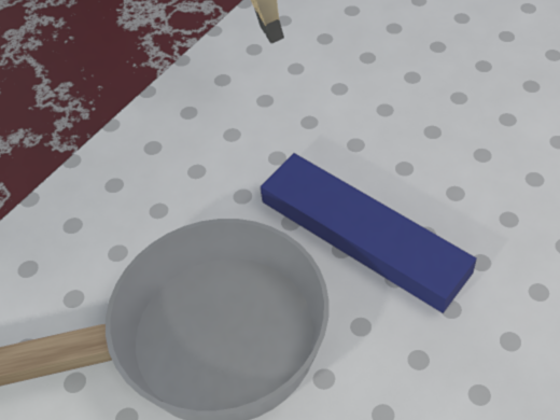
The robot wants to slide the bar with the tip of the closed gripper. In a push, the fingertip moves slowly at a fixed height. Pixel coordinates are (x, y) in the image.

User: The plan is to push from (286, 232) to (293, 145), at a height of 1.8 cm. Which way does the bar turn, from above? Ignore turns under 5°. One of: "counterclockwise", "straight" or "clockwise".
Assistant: clockwise
